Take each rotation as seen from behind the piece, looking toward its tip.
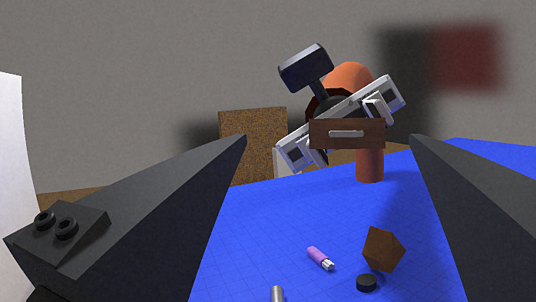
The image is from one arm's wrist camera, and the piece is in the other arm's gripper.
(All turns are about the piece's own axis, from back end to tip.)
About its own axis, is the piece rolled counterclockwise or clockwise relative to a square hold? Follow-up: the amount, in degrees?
31 degrees counterclockwise
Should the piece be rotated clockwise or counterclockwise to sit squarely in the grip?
Clockwise
